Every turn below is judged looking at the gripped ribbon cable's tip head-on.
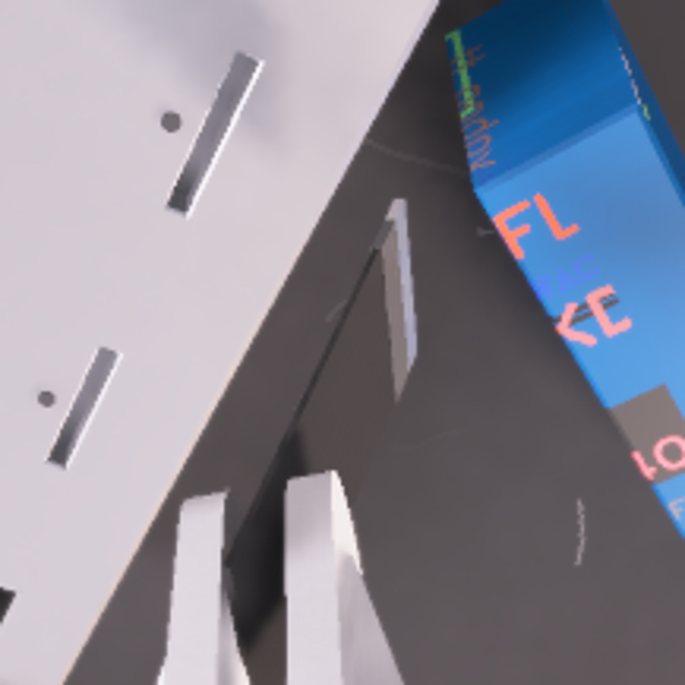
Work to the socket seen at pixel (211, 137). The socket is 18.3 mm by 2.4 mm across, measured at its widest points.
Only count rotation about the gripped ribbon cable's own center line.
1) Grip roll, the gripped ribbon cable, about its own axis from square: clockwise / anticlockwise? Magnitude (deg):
6° anticlockwise

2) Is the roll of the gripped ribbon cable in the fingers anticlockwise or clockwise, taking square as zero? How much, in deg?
6° anticlockwise
